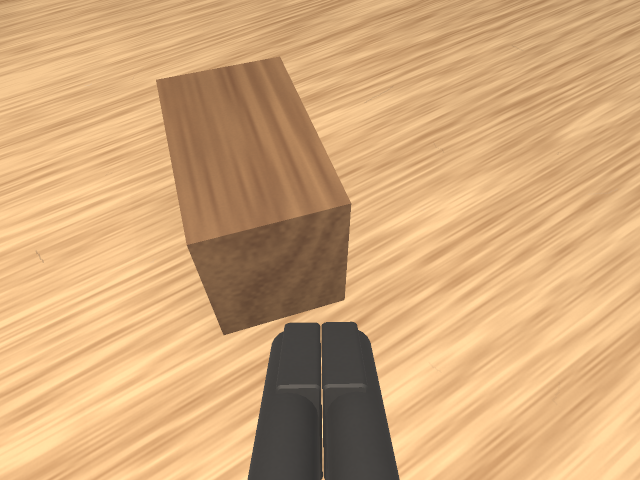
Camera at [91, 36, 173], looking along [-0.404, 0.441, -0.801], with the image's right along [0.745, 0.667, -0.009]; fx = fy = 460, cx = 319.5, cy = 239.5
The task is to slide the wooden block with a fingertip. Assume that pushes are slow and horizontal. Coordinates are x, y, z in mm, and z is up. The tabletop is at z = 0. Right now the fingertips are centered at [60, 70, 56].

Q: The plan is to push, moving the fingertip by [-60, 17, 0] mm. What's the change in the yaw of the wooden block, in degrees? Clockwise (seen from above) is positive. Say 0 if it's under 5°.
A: 16
